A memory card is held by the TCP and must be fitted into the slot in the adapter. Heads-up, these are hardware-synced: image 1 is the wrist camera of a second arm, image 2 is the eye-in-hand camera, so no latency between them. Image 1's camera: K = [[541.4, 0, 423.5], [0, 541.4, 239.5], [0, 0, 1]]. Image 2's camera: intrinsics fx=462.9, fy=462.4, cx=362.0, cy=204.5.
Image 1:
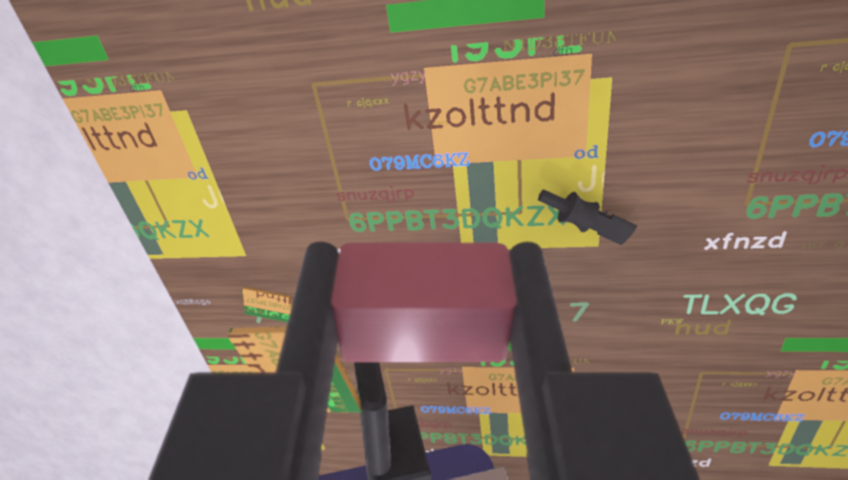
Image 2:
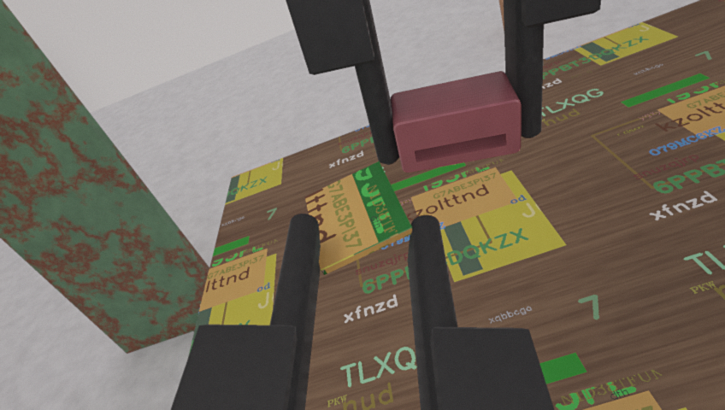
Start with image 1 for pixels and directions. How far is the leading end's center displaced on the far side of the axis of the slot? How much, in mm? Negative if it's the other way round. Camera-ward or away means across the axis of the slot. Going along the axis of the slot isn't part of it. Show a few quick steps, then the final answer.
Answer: Image 1: leading end at [273, 329], slot at [424, 317]
Image 2: leading end at [343, 181], slot at [460, 148]
Let g be the gap along the axis, d the offset away from image 1's camera, and s the offset to the right in image 1
s ≈ -34.0 mm
In image 1 it looks 2.9 mm out along the axis: 0.64 g - 0.75 d - 0.17 s = 2.9
In image 2 it looks -0.5 mm out along the axis: 0.6 g + 0.75 d + 0.28 s = -0.5
Solving: g = 5.0 mm, d = 8.1 mm
Answer: 8.1

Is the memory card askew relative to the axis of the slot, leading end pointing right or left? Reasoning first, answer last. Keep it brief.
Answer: Leading end at [273, 329]
10 mm back along its center line: [289, 356]
If it were straight, that would be at [281, 355]
The difference has a component of 8.9 px right
At about 4.26 px/mm, that's 8.9 / 4.26 = 2.1 mm
Its back end leans asin(2.1 / 10) = 12° that way, so its leading end points left
Answer: left

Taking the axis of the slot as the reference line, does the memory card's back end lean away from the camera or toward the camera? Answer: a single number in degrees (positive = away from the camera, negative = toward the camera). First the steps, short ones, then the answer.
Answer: Leading end at [273, 329]
10 mm back along its center line: [289, 356]
If it were straight, that would be at [281, 355]
The difference has a component of 3.8 px toward the camera
At about 3.35 px/mm, that's 3.8 / 3.35 = 1.1 mm
Its back end leans asin(1.1 / 10) = 6° that way, so its leading end points away from the camera
Answer: -6

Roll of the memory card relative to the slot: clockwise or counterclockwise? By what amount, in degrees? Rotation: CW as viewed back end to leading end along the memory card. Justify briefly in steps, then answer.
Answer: Across its leading end, its midline runs from [228, 330] to [320, 327]
Matched to the slot, that would run from [225, 337] to [322, 321]
So it's rolled about 9° counterclockwise
Answer: counterclockwise, 9 degrees

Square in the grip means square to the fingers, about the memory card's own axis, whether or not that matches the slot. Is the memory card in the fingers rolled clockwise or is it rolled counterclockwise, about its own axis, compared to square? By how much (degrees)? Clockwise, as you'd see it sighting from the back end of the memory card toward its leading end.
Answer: counterclockwise, 23 degrees

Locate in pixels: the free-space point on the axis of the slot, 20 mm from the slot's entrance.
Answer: [424, 368]

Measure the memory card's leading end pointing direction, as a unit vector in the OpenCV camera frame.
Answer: [-0.23, -0.76, -0.61]

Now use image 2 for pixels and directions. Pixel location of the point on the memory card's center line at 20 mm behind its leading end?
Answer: [357, 221]

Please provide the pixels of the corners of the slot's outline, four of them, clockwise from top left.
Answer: [414, 150], [506, 133], [506, 145], [416, 162]

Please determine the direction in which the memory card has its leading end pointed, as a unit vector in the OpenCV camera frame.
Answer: [-0.22, -0.56, 0.80]

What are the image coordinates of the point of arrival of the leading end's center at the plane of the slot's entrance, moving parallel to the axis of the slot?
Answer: [343, 171]

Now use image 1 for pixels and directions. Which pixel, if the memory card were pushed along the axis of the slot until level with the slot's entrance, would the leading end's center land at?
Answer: [269, 315]

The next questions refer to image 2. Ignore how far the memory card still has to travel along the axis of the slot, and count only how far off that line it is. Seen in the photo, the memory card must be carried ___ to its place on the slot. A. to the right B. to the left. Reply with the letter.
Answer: A

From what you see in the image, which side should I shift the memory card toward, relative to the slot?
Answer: The right

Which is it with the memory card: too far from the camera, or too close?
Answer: Too far from the camera, 3.1 mm.

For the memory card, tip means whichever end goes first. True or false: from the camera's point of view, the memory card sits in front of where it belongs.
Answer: False
